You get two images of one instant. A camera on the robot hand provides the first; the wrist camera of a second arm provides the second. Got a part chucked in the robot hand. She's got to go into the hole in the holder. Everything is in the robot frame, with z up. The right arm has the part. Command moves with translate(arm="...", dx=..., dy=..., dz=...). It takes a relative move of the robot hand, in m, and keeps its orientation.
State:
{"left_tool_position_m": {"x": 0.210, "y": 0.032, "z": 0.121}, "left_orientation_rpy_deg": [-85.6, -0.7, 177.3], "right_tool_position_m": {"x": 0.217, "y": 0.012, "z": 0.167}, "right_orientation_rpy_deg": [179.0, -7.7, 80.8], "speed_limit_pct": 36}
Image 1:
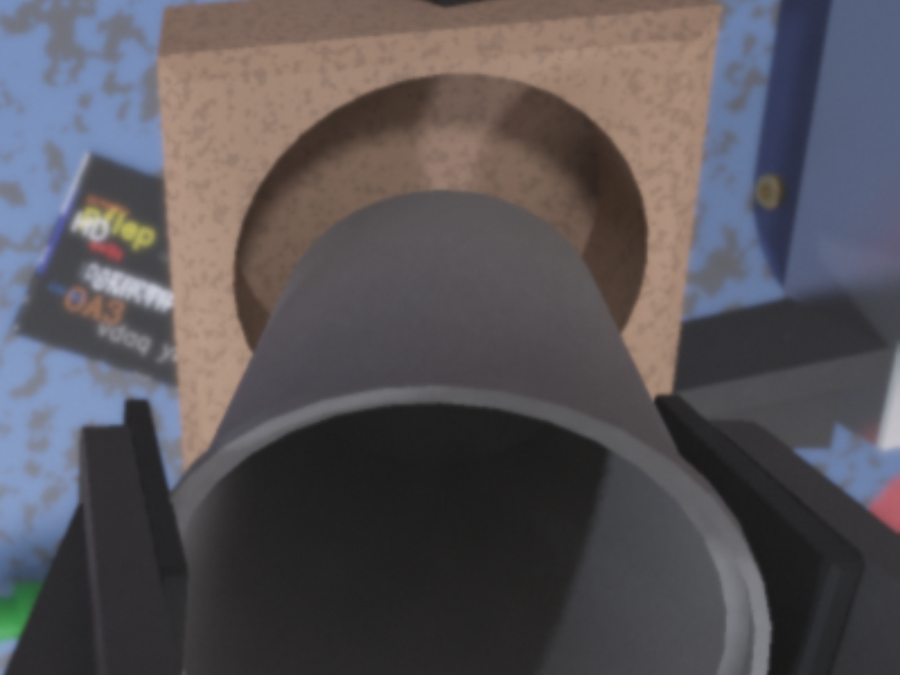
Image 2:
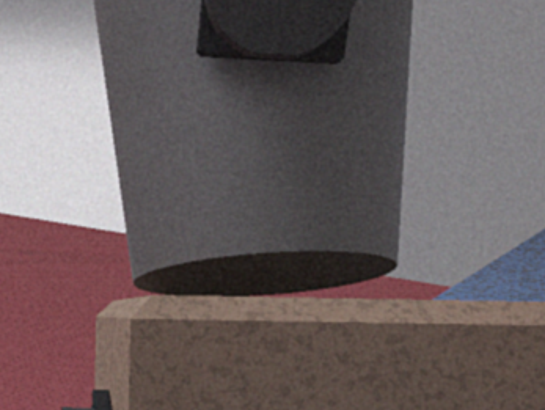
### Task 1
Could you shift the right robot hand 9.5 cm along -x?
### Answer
translate(arm="right", dx=-0.095, dy=0.000, dz=0.000)
